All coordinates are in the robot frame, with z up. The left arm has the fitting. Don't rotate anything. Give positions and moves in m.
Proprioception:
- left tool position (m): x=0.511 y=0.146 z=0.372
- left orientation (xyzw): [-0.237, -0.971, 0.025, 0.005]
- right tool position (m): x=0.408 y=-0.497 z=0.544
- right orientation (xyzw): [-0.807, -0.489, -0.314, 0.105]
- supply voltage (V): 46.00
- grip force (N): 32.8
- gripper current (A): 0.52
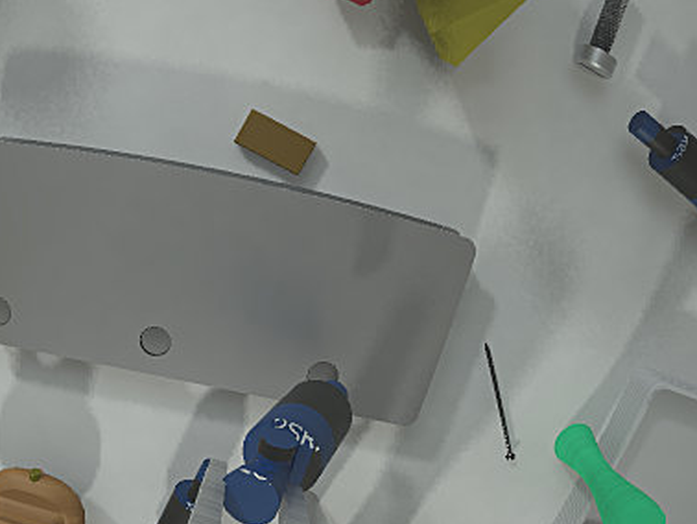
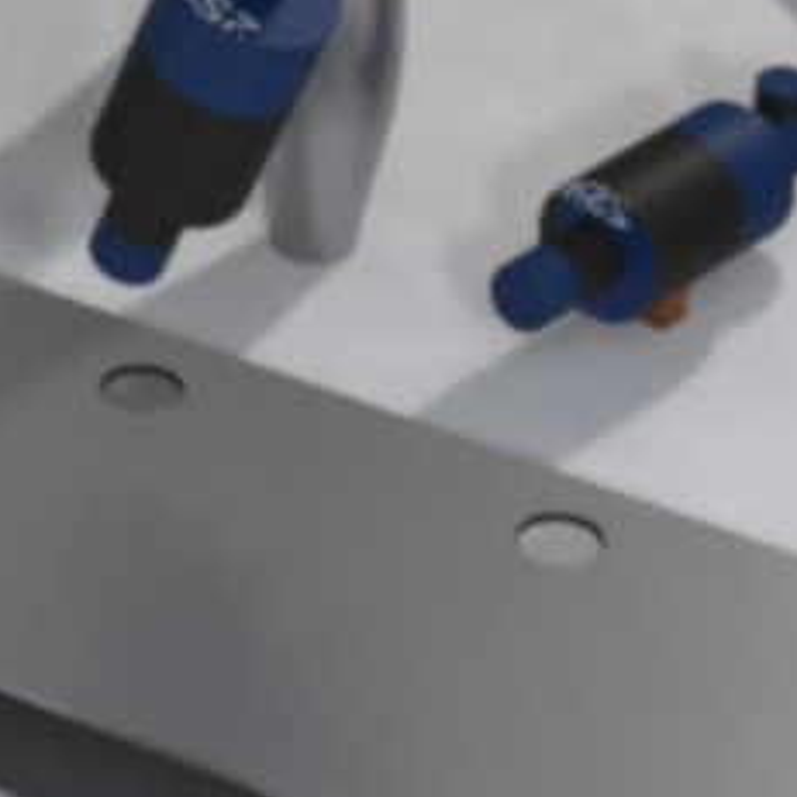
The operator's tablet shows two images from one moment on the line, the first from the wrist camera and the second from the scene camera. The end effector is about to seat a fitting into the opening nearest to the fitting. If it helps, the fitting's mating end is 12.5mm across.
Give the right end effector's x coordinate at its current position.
0.408
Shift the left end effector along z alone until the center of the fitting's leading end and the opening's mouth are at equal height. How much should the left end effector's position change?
x=0.000 y=0.000 z=-0.027
